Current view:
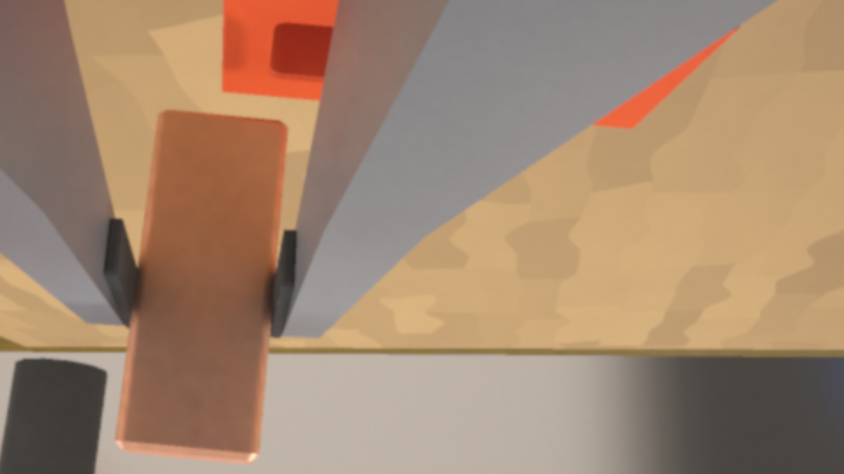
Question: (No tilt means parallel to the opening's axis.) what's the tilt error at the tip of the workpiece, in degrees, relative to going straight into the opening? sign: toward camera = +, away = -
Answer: +2°
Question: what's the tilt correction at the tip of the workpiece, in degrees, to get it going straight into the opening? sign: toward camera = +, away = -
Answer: -2°
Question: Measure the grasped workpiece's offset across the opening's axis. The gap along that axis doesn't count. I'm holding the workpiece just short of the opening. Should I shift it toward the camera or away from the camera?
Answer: I should shift it toward the camera.
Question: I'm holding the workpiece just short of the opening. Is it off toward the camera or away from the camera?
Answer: It's off away from the camera.
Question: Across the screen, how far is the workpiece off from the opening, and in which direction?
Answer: 16.6 mm to the left
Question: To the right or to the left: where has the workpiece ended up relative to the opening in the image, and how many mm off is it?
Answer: To the left, 16.6 mm
